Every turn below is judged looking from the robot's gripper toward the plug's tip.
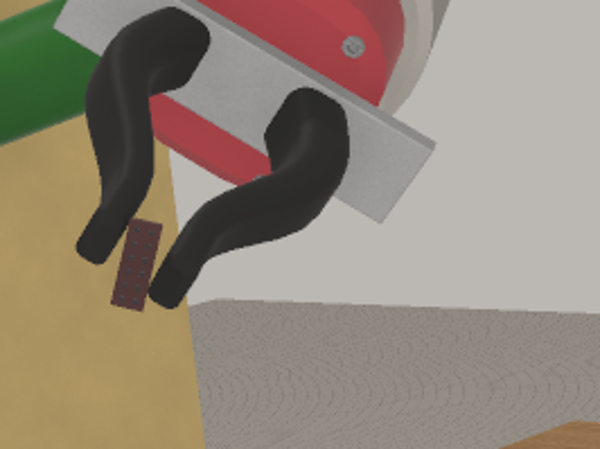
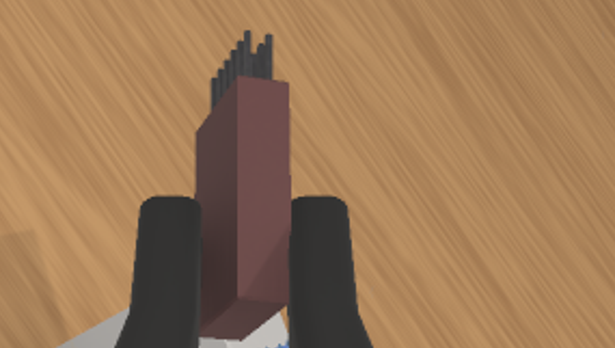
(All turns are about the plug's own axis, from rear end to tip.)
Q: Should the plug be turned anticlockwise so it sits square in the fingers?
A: Yes
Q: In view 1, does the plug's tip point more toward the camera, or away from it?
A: Toward
